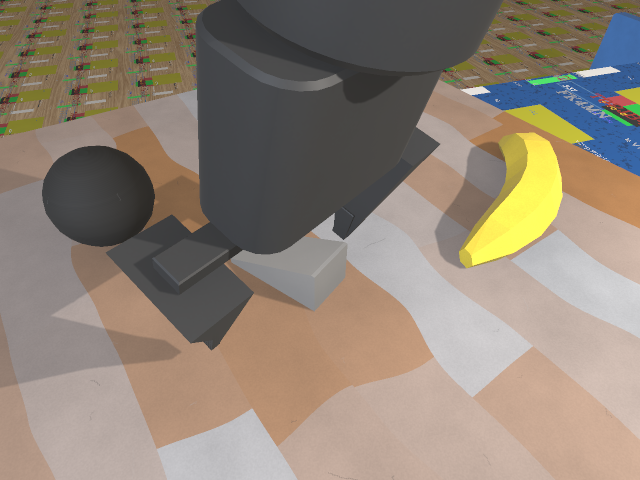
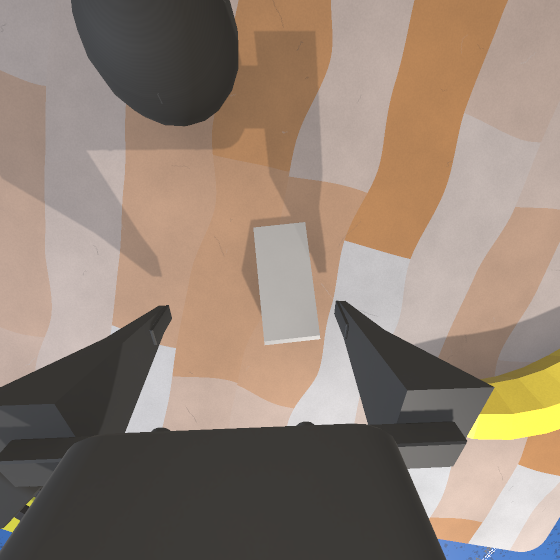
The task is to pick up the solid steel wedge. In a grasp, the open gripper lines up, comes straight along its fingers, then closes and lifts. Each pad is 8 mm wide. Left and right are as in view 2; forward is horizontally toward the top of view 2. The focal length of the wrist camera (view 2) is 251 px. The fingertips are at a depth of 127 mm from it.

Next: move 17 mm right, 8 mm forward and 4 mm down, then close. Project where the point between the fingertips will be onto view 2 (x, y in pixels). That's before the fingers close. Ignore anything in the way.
(286, 291)

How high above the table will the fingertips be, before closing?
12 mm

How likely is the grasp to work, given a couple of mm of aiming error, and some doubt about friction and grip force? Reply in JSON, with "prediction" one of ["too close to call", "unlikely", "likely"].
{"prediction": "likely"}

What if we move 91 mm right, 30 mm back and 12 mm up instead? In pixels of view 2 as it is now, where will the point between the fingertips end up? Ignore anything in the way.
(435, 372)

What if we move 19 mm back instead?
(254, 343)

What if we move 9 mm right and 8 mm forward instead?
(270, 293)
